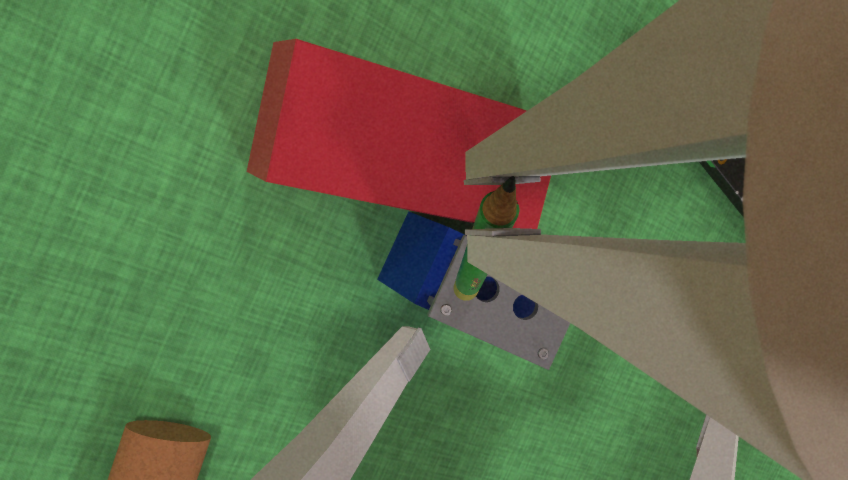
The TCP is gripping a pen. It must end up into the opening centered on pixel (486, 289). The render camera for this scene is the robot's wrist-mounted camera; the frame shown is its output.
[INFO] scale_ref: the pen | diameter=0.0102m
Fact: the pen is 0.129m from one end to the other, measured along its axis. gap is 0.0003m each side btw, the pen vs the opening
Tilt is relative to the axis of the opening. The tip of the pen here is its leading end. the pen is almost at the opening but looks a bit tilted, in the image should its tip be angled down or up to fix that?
its tip should be angled up.
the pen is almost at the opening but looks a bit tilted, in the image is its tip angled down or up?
its tip is angled down.
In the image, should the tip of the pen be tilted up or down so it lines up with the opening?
up
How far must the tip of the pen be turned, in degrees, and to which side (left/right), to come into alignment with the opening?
4 degrees, left
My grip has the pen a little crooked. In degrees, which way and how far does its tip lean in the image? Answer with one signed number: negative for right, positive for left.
-4°
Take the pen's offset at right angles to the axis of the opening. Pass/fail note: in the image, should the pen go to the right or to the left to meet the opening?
To the right
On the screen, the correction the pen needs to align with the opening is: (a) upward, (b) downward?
(b) downward
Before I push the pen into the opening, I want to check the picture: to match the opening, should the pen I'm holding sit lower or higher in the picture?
lower
